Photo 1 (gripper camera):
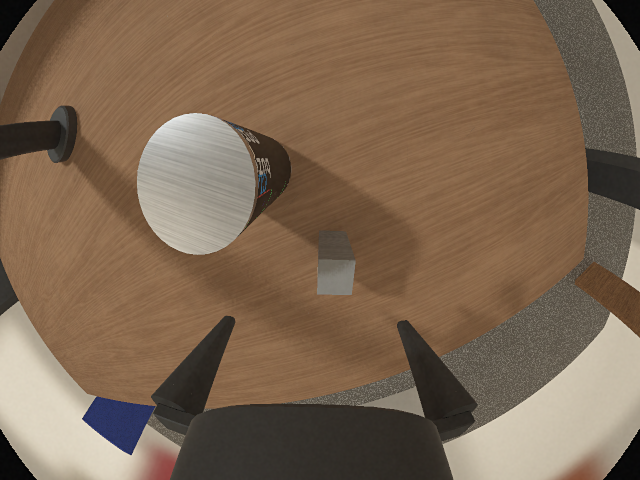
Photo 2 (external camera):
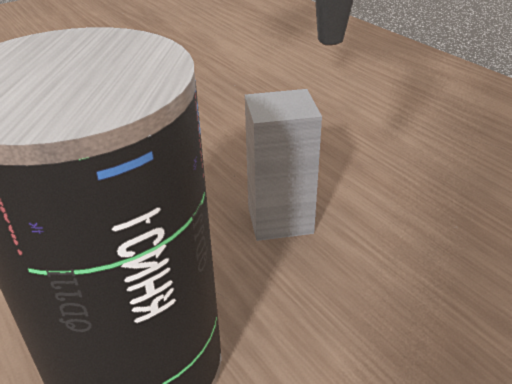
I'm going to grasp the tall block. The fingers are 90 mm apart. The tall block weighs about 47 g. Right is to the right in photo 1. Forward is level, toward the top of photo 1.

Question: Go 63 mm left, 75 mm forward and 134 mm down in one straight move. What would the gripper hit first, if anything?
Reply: The can
